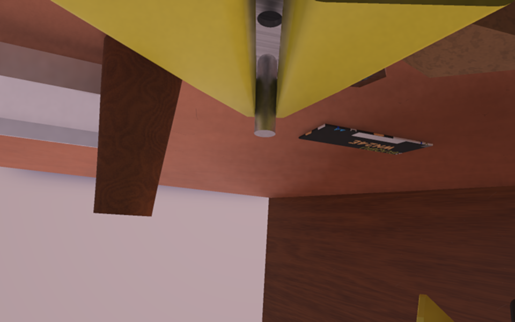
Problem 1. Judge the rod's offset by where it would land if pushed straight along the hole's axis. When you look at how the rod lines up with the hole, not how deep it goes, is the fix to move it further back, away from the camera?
No
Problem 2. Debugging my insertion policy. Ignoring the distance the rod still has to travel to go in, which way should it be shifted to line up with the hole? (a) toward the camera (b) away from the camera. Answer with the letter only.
a
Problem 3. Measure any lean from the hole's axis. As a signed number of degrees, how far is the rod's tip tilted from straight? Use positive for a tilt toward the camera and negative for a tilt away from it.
-3°
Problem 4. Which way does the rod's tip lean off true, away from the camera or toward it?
Away
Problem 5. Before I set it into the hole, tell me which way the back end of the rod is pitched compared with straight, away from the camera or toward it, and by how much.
Toward the camera by 3°
